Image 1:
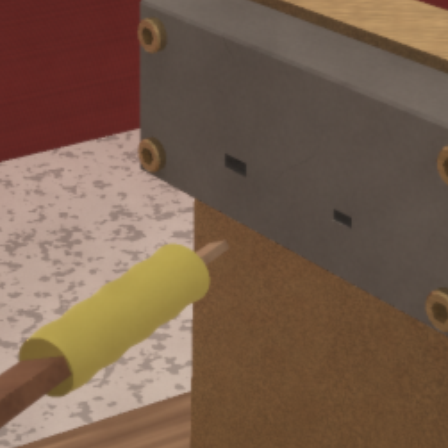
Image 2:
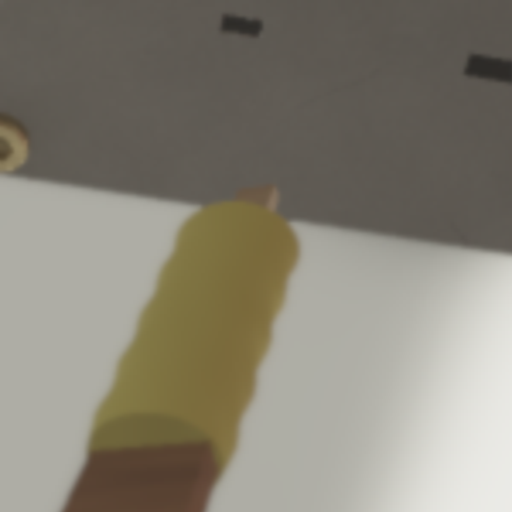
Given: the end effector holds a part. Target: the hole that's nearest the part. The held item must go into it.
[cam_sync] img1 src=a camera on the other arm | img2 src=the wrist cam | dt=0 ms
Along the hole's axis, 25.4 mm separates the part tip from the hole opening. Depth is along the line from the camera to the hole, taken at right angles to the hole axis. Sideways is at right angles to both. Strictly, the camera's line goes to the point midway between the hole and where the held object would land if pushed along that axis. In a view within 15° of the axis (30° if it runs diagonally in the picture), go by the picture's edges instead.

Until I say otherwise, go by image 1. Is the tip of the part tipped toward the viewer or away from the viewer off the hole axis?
Away

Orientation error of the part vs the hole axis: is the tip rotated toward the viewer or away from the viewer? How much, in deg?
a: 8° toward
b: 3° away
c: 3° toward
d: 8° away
d

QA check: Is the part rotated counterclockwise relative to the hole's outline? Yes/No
Yes

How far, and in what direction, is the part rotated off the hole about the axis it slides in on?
27 degrees counterclockwise

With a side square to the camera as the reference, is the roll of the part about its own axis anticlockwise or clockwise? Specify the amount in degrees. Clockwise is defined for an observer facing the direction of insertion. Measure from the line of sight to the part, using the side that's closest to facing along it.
Unclear from this view: probably between 29° clockwise and 1° anticlockwise. A closer look or another angle would help.

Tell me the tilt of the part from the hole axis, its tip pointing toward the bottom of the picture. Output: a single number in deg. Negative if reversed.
-10

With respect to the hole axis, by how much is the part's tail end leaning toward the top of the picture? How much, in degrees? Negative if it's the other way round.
-10
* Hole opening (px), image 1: (342, 218)
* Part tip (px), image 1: (219, 245)
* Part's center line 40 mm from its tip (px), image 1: (41, 370)
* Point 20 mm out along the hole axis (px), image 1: (254, 255)
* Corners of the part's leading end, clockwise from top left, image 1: (209, 242), (226, 239), (229, 248), (213, 251)
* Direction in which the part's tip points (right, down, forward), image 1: [0.58, -0.30, 0.75]
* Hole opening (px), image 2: (241, 25)
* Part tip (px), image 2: (258, 192)
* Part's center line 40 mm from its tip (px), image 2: (150, 468)
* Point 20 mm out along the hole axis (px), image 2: (239, 132)
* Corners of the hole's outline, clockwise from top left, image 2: (223, 14), (262, 21), (259, 37), (220, 30)
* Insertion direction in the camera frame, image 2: [0.02, -0.68, 0.73]
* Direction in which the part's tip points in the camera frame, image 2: [0.22, -0.60, 0.77]
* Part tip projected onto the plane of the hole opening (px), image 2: (259, 51)
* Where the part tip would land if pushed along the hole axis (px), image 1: (332, 199)
